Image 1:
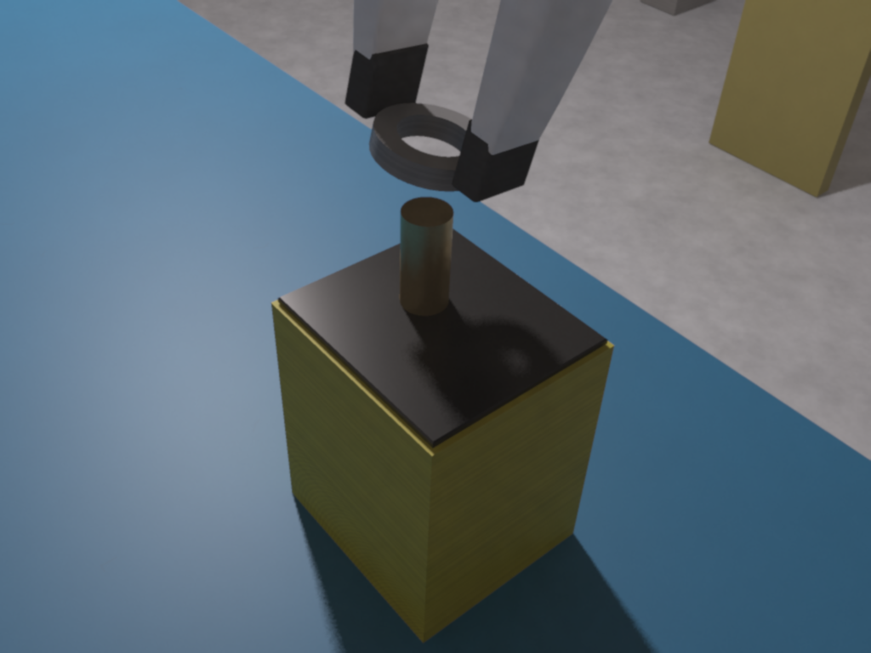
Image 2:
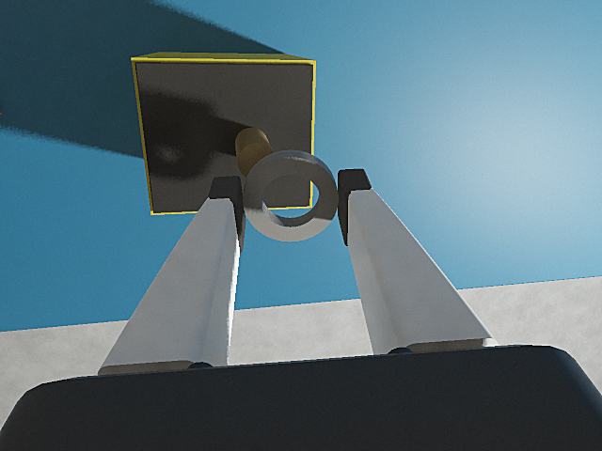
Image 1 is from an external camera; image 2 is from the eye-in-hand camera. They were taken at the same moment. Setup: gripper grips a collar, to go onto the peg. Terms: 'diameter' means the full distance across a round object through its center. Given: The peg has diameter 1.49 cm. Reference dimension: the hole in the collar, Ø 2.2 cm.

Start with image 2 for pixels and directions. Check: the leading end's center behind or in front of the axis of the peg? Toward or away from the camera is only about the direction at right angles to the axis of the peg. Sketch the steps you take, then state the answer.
Image 2: leading end at (290, 193), peg at (256, 162)
Image 1: leading end at (429, 156), peg at (427, 211)
Let g be the gap along the axis, d the offset away from image 2's camera, and s the offset to the right in image 2
s ≈ 7.7 mm
In image 2 it looks 14.7 mm out along the axis: 0.26 g + 0.96 d - 0.08 s = 14.7
In image 1 it looks 15.5 mm out along the axis: 0.83 g + 0.49 d + 0.28 s = 15.5
Solving: g = 7.9 mm, d = 13.8 mm
Final answer: behind
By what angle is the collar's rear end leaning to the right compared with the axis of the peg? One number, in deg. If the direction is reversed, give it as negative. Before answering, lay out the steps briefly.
Leading end at (290, 193)
10 mm back along its center line: (291, 205)
If it were straight, that would be at (294, 201)
The difference has a component of 4.3 px to the left
At about 2.75 px/mm, that's 4.3 / 2.75 = 1.6 mm
Its rear end leans asin(1.6 / 10) = 9° that way, so its leading end points to the right
Final answer: -9
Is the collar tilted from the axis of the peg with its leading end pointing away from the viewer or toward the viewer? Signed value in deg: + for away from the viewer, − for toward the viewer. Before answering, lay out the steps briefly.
Leading end at (290, 193)
10 mm back along its center line: (291, 205)
If it were straight, that would be at (294, 201)
The difference has a component of 2.5 px away from the viewer
At about 2.56 px/mm, that's 2.5 / 2.56 = 1.0 mm
Its rear end leans asin(1.0 / 10) = 6° that way, so its leading end points toward the viewer
Final answer: -6
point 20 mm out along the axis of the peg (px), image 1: (429, 148)
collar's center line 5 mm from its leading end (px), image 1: (433, 141)
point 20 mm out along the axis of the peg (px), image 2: (261, 176)
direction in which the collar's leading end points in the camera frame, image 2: [-0.06, -0.52, 0.85]
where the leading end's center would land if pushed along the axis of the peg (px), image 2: (287, 186)
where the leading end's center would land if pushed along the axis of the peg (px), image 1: (428, 180)
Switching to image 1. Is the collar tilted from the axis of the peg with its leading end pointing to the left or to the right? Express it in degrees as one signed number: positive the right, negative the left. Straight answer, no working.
-11
